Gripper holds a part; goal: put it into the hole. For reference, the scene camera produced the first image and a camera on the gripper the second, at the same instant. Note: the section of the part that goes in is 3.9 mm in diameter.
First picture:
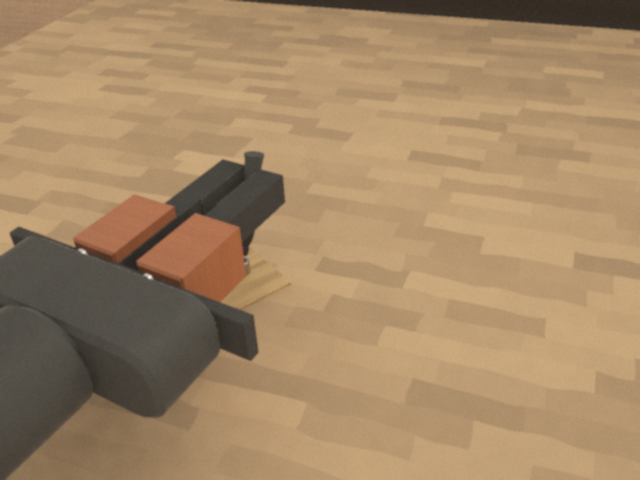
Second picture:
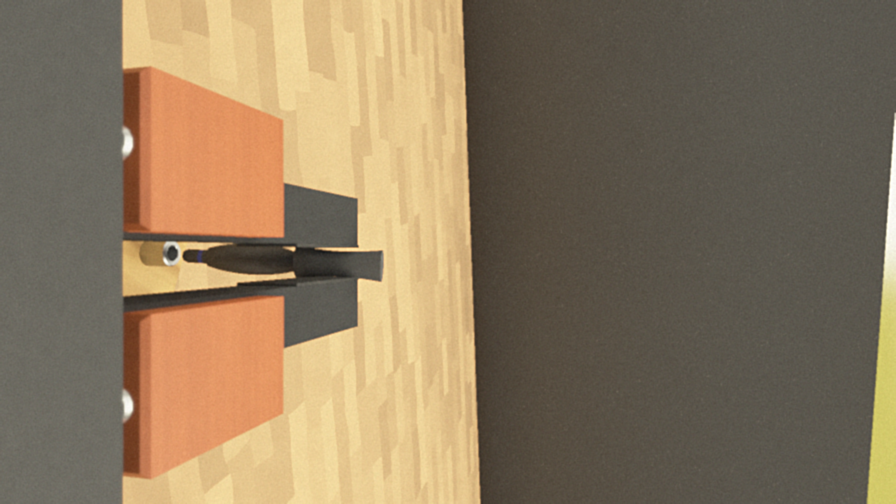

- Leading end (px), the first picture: (244, 255)
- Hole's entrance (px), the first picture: (242, 260)
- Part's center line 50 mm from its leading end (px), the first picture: (253, 162)
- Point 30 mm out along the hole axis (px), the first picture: (235, 211)
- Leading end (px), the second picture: (184, 255)
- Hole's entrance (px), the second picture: (172, 253)
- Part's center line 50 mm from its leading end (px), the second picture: (366, 265)
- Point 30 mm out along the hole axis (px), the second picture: (271, 253)
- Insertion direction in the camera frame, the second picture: [-0.97, 0.00, 0.25]
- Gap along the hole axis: 2.3 mm
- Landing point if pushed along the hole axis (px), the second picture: (177, 255)
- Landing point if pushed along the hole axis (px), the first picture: (245, 258)

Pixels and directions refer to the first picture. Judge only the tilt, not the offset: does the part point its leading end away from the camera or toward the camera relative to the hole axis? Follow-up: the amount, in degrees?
Toward, 10°

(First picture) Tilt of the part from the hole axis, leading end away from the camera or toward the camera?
Toward

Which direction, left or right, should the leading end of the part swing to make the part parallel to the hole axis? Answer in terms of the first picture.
Right

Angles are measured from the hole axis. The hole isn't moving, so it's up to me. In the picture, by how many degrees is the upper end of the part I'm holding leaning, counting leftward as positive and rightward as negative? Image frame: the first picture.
-12°
